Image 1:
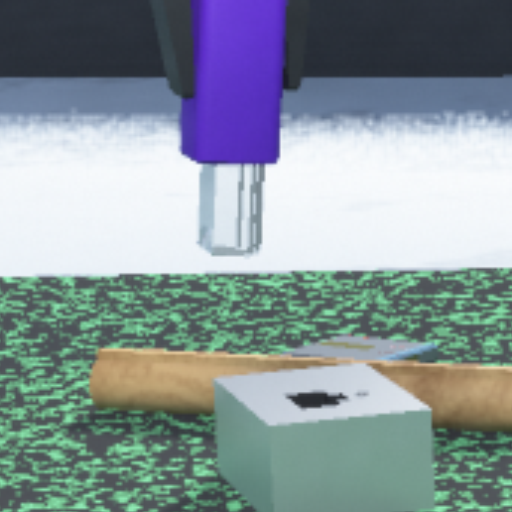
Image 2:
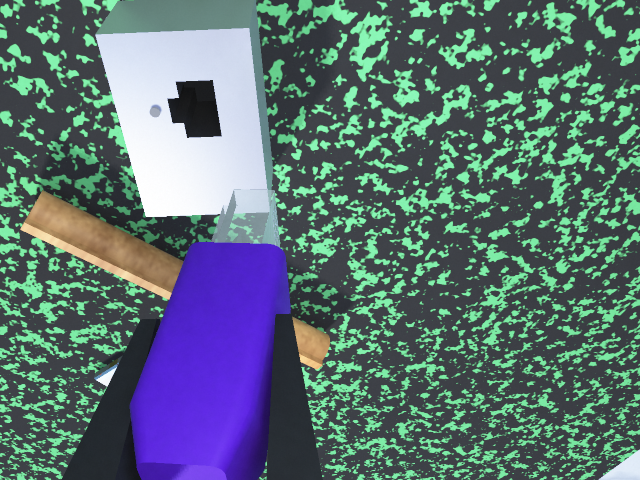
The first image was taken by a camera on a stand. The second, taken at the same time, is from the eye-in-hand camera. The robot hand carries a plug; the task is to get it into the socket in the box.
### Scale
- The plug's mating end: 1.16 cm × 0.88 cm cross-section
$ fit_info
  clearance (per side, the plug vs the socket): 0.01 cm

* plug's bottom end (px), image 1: x=224, y=251
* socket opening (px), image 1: x=312, y=399
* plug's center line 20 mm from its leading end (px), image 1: x=229, y=128
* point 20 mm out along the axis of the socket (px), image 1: x=306, y=279
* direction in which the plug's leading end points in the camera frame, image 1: [-0.05, 0.98, 0.21]
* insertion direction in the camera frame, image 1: [0.05, 0.97, 0.23]
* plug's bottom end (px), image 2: x=258, y=217
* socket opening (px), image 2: x=199, y=109
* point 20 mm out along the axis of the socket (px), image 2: x=183, y=168
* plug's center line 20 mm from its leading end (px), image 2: x=235, y=304
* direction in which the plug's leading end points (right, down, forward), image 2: [0.08, -0.64, 0.76]
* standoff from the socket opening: 0.0246 m
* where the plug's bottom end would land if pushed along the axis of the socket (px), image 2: x=265, y=139
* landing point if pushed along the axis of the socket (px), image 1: x=232, y=398

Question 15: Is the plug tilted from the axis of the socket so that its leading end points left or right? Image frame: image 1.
left

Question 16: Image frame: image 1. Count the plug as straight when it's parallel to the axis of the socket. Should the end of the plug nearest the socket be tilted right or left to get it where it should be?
right

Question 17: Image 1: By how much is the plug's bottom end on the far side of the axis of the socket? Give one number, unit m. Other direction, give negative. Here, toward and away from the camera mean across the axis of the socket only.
0.0042

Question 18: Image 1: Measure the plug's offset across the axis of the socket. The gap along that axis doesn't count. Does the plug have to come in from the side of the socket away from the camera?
Yes

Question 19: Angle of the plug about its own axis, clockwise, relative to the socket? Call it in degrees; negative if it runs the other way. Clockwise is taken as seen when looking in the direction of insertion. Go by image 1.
0

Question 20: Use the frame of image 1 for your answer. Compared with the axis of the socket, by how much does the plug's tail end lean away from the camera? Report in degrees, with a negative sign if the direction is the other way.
1

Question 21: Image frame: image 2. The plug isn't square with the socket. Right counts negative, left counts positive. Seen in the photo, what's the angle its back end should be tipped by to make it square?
-6°

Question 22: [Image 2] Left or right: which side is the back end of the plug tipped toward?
Left
